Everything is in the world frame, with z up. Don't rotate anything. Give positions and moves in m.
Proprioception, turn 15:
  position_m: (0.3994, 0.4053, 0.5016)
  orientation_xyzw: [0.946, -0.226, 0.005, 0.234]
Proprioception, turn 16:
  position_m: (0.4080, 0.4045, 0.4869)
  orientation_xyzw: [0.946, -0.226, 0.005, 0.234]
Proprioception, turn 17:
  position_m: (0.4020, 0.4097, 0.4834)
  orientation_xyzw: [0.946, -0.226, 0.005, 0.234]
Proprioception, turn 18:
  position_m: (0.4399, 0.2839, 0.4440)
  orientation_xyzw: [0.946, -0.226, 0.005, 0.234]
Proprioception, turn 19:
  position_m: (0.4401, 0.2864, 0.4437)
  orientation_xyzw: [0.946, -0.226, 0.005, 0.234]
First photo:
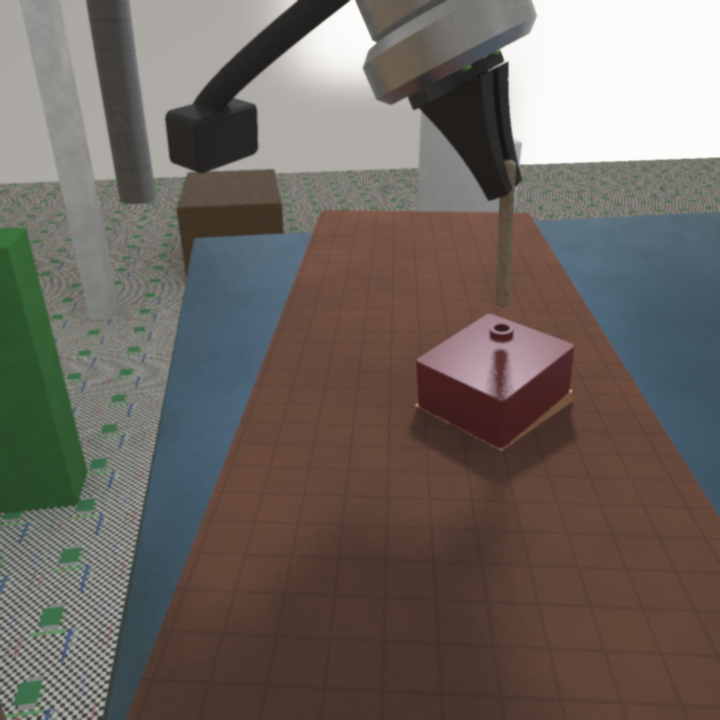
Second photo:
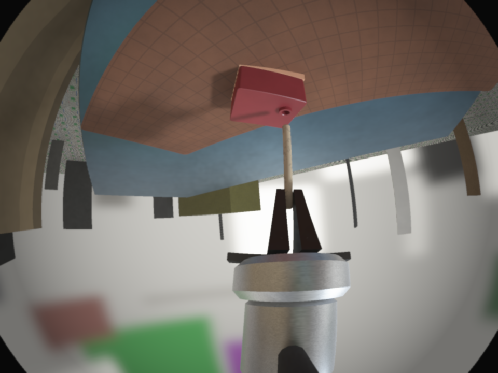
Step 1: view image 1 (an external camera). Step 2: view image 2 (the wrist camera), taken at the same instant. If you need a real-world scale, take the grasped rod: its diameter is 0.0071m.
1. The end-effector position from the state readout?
(0.4401, 0.2864, 0.4437)
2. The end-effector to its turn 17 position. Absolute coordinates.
(0.4020, 0.4097, 0.4834)
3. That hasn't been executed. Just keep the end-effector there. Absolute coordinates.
(0.4401, 0.2864, 0.4437)
